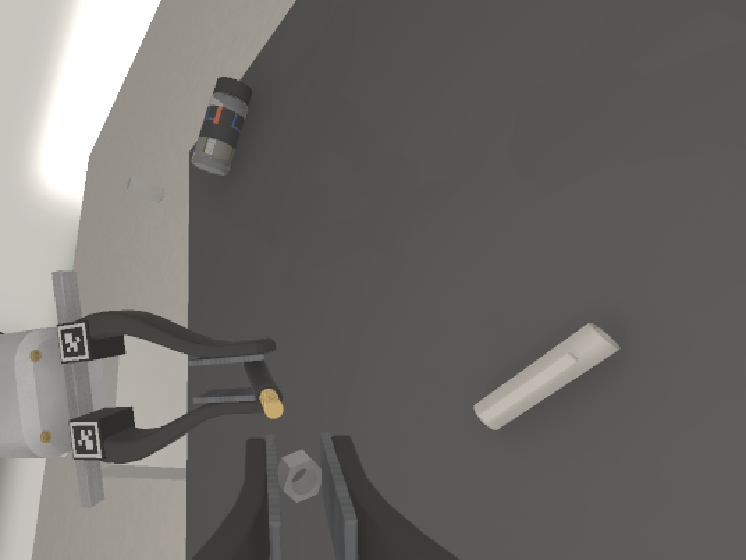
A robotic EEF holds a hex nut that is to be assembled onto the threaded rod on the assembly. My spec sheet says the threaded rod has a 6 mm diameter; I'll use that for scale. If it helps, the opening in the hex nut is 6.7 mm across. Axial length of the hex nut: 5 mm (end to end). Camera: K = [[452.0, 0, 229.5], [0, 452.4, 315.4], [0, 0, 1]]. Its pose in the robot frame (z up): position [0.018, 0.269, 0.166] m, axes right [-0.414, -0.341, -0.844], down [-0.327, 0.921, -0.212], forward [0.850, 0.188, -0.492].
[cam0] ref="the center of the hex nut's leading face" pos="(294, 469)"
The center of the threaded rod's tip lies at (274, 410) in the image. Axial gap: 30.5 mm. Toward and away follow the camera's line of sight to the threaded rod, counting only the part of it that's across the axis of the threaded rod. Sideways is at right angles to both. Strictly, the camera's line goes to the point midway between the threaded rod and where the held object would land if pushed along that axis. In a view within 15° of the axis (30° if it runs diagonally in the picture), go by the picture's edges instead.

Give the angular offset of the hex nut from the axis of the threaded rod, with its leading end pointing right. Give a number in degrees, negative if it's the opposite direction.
-13
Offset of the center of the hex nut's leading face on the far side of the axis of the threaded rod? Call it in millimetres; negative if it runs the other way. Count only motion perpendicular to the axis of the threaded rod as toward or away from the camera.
0.7
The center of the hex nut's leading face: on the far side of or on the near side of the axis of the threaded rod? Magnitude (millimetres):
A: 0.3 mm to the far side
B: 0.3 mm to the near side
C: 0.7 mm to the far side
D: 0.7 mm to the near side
C
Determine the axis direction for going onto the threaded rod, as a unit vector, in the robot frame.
[0.94, 0.00, -0.35]
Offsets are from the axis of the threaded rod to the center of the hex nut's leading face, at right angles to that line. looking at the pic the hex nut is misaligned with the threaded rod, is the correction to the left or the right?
to the right
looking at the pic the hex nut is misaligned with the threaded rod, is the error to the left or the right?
to the left
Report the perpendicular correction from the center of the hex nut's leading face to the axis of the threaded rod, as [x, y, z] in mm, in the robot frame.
[-0.1, -1.3, -0.4]
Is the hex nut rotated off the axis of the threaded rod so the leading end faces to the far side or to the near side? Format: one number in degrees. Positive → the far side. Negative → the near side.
-5
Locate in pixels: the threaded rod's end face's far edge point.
(277, 418)
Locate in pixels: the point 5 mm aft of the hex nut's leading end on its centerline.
(304, 481)
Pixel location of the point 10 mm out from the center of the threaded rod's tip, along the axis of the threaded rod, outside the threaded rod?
(280, 425)
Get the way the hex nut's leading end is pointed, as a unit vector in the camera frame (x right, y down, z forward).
[-0.33, -0.22, 0.92]
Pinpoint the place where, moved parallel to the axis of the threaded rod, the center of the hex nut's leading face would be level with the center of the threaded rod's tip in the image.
(271, 413)
